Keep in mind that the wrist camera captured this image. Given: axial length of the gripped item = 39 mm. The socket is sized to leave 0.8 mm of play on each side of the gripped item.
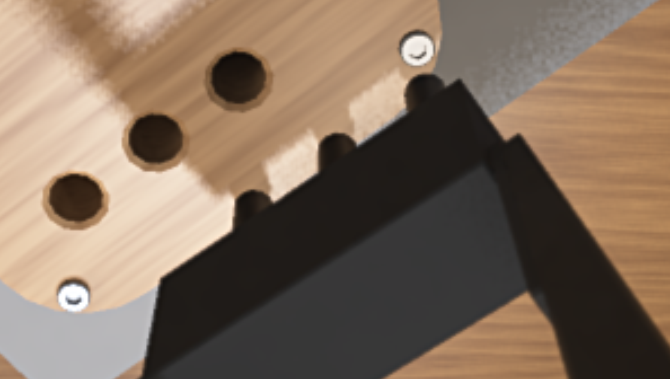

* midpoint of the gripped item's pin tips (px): [337, 151]
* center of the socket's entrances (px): [155, 141]
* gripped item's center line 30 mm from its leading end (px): [344, 278]
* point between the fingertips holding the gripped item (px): [331, 279]
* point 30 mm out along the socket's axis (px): [158, 269]
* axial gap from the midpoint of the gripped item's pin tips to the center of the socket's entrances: 3.6 mm
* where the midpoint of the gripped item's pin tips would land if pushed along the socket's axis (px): [334, 138]
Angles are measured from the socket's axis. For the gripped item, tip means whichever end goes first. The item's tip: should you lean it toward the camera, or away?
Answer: toward
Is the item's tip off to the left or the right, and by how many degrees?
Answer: The right, 6°
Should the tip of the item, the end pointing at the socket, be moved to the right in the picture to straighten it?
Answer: No
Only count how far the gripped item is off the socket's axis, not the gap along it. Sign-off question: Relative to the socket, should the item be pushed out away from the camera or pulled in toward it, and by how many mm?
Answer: In toward the camera, 3.1 mm
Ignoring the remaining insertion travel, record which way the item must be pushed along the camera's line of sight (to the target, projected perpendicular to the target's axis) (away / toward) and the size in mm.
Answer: Toward, 3.1 mm
